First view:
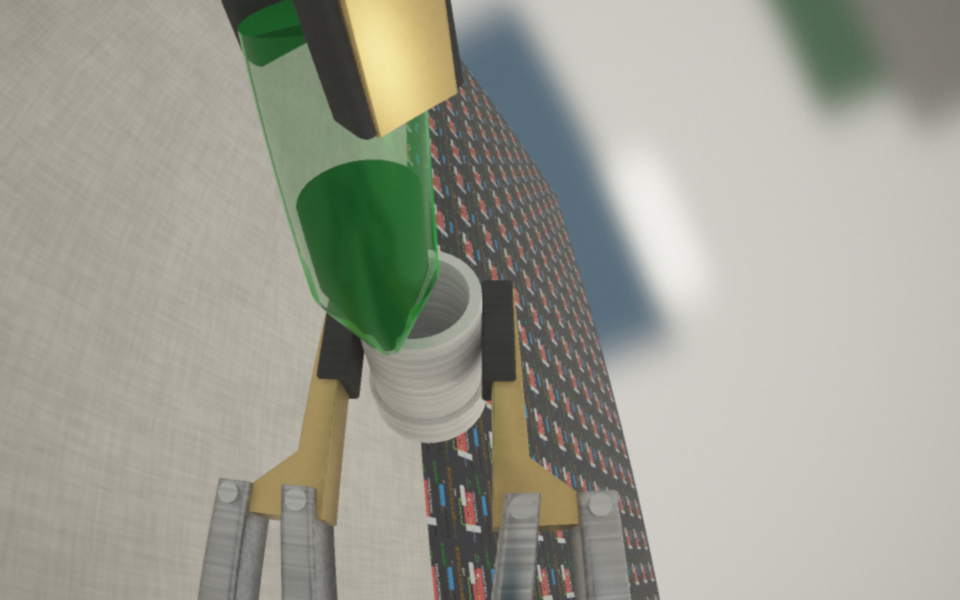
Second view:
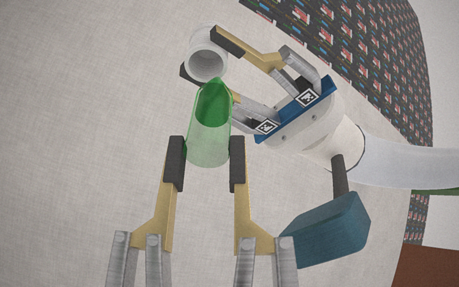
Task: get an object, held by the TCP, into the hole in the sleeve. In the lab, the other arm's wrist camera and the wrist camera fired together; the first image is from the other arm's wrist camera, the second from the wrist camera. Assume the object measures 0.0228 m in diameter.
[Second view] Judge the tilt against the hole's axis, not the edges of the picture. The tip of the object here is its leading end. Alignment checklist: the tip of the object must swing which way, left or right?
left
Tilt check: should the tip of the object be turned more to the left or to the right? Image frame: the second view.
left
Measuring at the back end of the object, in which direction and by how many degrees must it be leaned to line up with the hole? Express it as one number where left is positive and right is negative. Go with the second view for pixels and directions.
-2°
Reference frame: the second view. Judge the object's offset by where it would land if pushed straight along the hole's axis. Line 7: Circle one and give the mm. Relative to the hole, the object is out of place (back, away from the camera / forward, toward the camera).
Back, away from the camera, 11 mm
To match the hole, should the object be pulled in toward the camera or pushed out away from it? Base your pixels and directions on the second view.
Pulled in
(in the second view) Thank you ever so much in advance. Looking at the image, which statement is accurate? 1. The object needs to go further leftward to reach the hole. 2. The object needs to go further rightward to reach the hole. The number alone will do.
1
